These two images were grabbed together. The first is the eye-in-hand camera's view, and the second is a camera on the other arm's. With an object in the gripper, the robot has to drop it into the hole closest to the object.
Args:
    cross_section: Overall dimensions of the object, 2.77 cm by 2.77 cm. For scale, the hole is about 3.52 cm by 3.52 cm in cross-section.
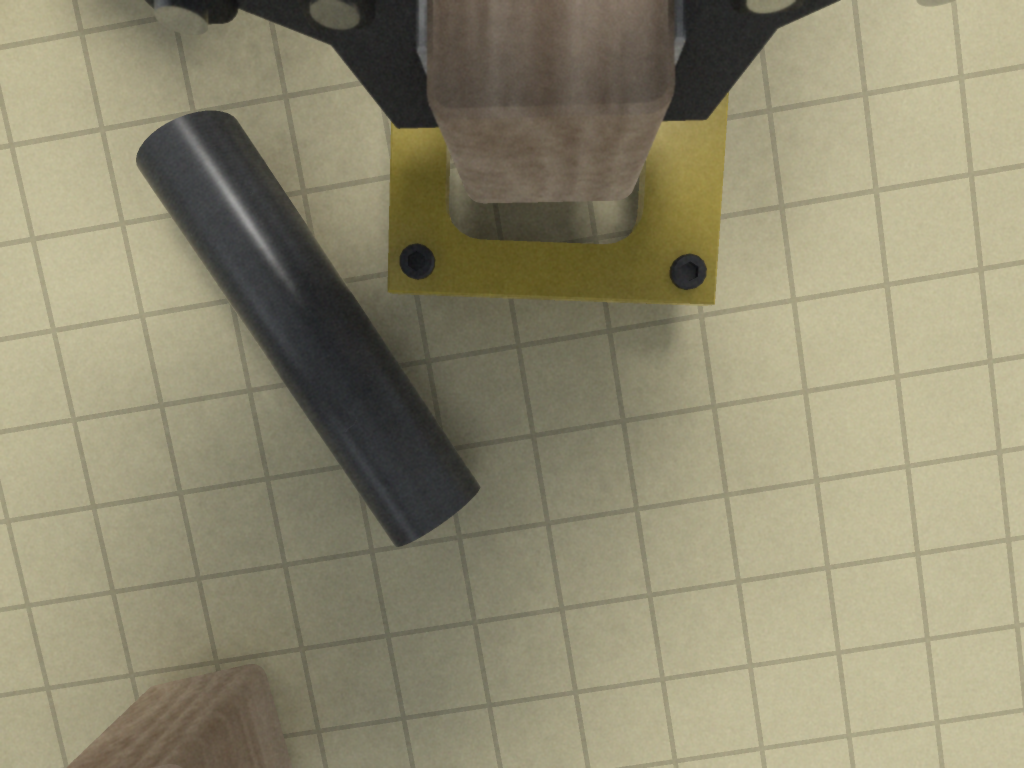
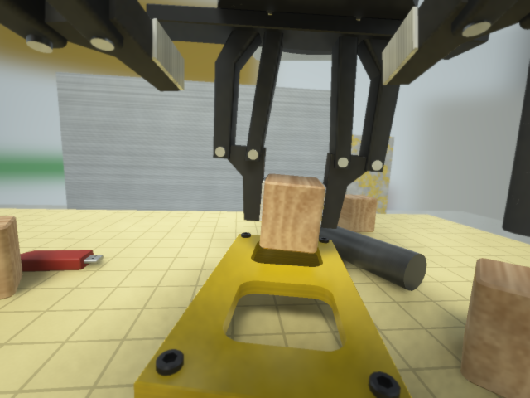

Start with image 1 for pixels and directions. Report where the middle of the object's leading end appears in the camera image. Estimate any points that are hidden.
(549,119)
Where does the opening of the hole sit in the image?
(546,140)
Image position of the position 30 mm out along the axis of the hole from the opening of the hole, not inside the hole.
(557,63)
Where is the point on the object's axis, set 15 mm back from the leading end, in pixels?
(549,71)
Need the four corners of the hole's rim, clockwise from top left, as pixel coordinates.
(450,32), (653,39), (641,245), (444,238)
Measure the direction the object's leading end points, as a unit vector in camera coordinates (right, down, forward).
[0.06, 0.01, 1.00]
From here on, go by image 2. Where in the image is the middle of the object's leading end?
(287,240)
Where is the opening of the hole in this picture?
(286,251)
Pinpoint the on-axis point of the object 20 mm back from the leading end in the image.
(291,203)
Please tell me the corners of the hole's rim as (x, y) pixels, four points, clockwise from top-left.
(258,239), (317,243), (324,267), (248,262)
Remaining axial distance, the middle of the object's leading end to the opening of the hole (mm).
7 mm
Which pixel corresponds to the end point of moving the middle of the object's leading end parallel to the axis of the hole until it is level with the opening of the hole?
(286,252)
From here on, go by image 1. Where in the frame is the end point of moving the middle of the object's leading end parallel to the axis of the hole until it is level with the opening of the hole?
(547,133)
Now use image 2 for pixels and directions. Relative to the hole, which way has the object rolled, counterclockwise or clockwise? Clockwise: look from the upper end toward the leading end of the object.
Counterclockwise
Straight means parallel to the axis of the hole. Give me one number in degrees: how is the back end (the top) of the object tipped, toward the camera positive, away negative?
+5.1°
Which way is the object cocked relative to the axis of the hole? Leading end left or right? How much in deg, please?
3.1° left
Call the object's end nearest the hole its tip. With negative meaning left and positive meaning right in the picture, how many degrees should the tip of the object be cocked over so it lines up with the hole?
3.1°
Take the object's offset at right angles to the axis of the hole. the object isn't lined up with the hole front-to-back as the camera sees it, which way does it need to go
back, away from the camera
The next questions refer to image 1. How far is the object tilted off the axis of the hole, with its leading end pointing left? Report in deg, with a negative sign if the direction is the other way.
-3.6
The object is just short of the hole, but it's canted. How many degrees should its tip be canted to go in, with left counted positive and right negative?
+3.6°
